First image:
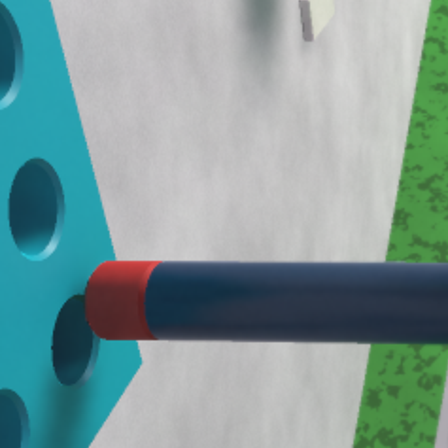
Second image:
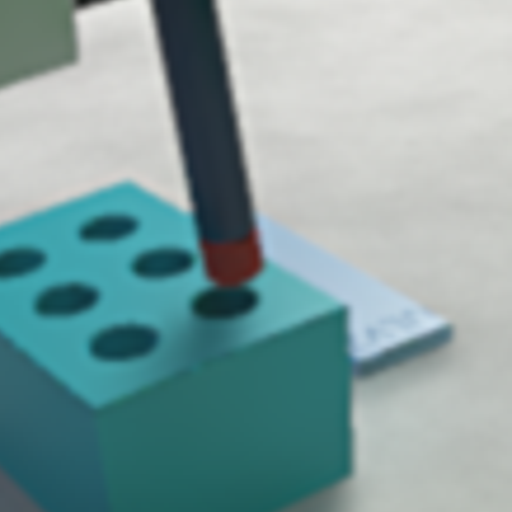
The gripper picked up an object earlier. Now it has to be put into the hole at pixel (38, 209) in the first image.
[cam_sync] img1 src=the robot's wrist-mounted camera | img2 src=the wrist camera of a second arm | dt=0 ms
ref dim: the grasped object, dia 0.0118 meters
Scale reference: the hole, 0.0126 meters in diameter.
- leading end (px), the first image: (102, 300)
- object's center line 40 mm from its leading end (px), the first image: (363, 302)
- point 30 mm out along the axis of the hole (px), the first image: (259, 212)
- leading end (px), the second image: (235, 274)
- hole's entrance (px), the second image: (162, 262)
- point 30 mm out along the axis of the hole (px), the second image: (147, 122)
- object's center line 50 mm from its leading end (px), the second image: (188, 27)
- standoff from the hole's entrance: 2.3 mm
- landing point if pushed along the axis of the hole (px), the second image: (236, 285)
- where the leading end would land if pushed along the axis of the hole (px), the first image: (87, 299)

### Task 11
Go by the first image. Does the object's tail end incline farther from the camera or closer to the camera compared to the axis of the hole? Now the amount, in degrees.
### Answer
closer, 5.5°

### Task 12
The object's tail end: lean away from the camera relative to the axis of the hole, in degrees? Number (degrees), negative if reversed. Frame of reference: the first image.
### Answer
-5.5

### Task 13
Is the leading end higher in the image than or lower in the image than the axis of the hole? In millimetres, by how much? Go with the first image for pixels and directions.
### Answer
lower, 12.7 mm

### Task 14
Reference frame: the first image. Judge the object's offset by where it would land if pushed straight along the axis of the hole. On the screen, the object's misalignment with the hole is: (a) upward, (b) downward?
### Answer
(b) downward

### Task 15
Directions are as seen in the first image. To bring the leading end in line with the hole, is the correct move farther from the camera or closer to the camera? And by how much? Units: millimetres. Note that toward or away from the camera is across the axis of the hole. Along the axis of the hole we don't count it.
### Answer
closer, 14.1 mm

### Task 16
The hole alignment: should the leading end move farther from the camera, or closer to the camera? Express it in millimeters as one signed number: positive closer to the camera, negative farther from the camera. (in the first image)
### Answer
14.1
